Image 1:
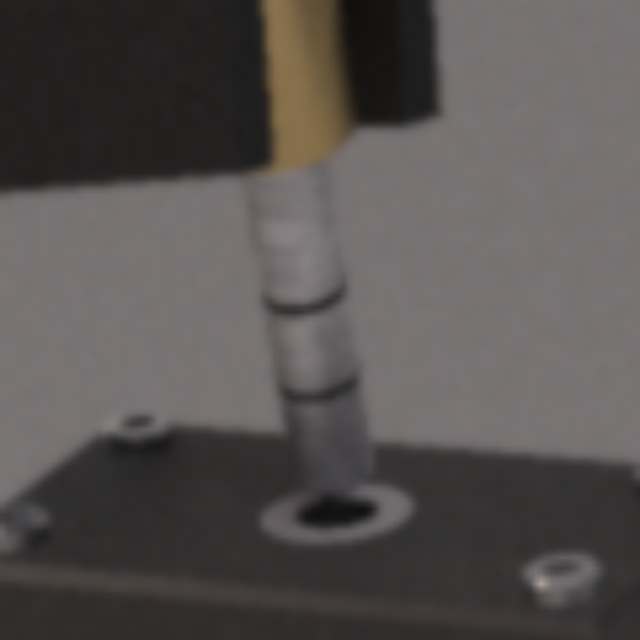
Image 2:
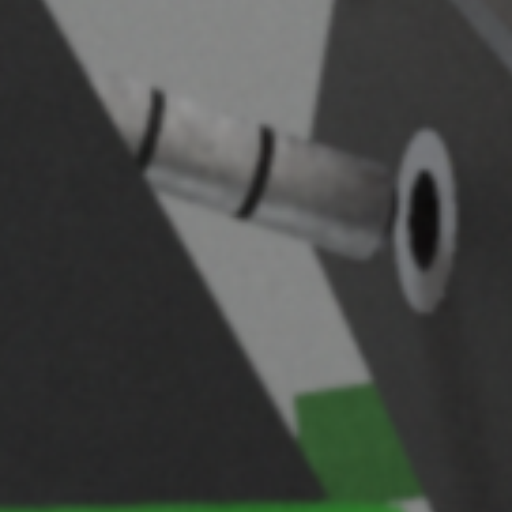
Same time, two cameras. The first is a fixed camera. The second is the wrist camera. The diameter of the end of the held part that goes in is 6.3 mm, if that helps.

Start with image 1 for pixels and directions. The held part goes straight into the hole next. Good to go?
No. Tilt the held part's rear end 3 degrees to the right and 12 degrees away from the viewer, pivoting on its tip. Then slide it straight in.
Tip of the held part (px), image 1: (335, 481)
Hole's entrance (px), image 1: (336, 513)
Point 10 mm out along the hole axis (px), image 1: (324, 388)
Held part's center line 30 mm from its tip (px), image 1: (278, 130)
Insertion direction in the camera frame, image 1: [0.11, 0.83, 0.55]
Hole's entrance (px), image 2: (424, 220)
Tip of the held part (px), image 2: (385, 217)
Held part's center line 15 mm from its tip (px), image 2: (169, 144)
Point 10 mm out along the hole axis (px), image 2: (273, 204)
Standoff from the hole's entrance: 3 mm
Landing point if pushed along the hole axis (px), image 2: (423, 221)
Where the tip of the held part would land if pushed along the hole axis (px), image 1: (338, 513)
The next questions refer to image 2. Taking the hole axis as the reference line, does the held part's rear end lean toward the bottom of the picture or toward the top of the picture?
Up
